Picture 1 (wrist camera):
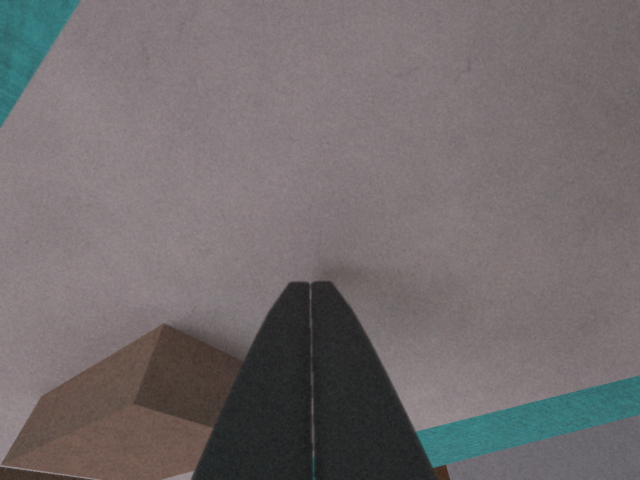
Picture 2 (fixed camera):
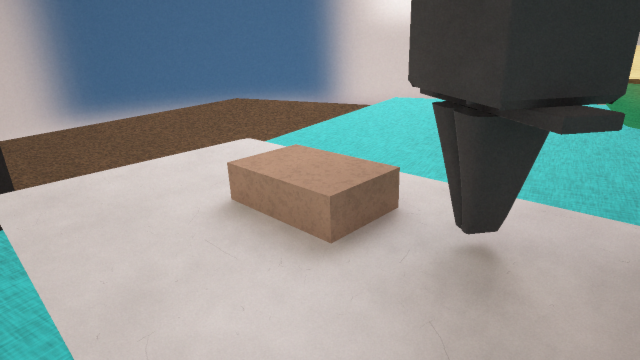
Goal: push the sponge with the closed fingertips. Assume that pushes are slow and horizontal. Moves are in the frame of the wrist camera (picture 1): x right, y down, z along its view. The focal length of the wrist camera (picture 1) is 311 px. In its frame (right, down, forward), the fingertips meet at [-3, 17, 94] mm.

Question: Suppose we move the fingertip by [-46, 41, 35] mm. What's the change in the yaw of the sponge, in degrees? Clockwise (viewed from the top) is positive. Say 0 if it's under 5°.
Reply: 0
